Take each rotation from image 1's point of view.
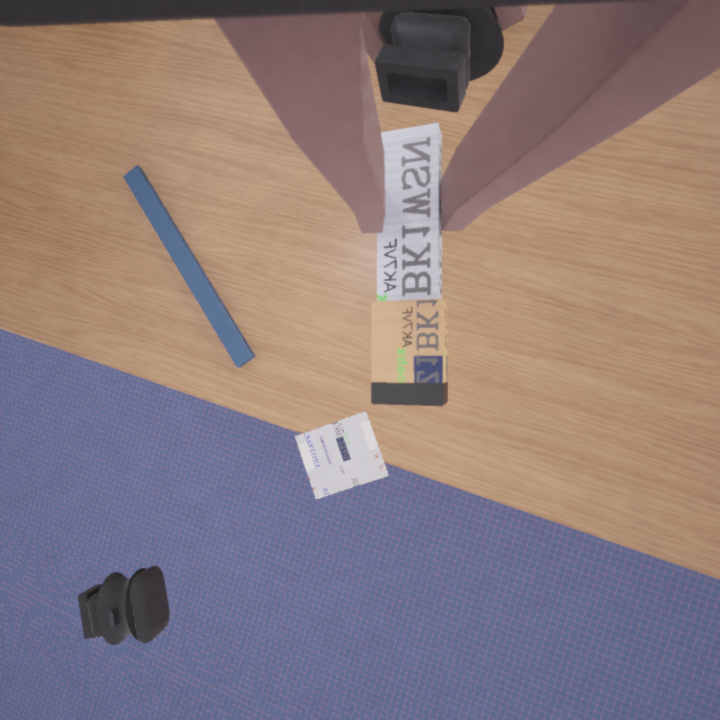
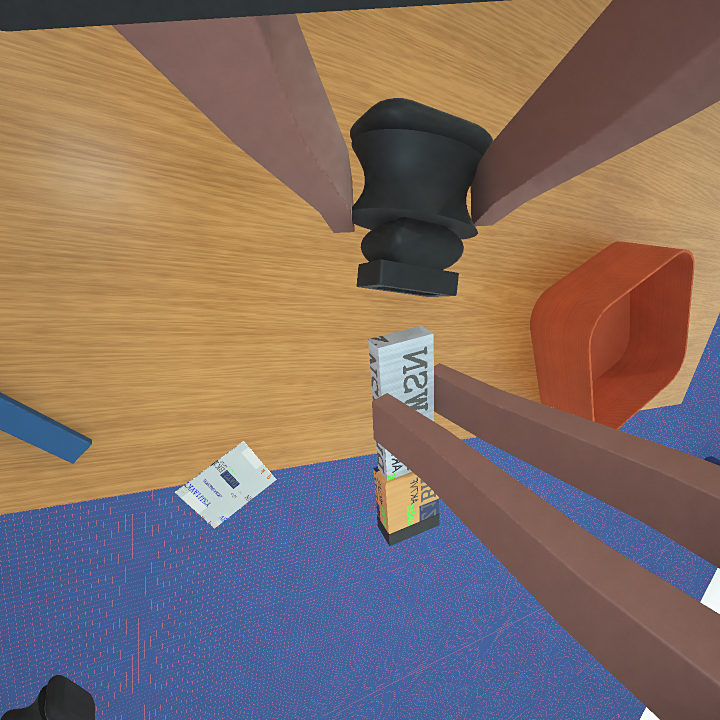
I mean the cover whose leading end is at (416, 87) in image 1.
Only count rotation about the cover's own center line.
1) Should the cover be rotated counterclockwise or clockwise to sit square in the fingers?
Counterclockwise
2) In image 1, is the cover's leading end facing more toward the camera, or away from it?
Toward
